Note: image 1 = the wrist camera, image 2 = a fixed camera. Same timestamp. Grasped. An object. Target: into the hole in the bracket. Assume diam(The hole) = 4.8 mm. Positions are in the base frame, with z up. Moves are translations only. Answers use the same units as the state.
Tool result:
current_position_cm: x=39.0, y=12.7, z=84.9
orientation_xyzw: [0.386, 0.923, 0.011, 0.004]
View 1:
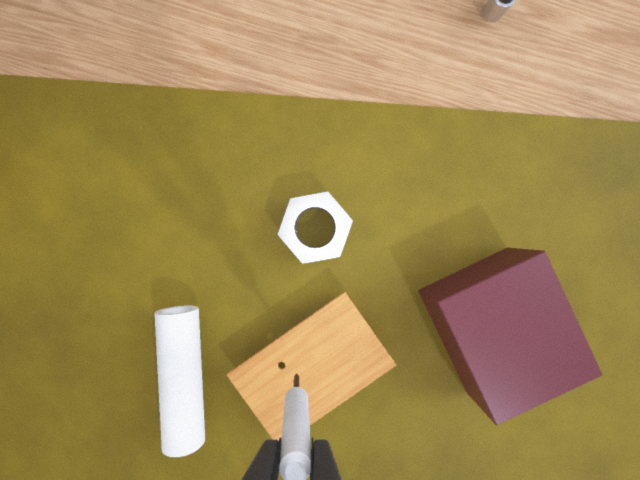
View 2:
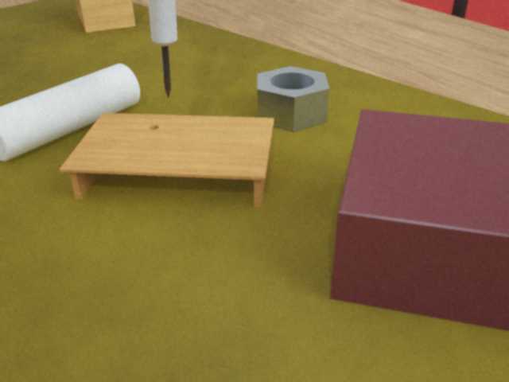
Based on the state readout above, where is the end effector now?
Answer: x=39.0, y=12.7, z=84.9

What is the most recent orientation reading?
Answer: [0.386, 0.923, 0.011, 0.004]
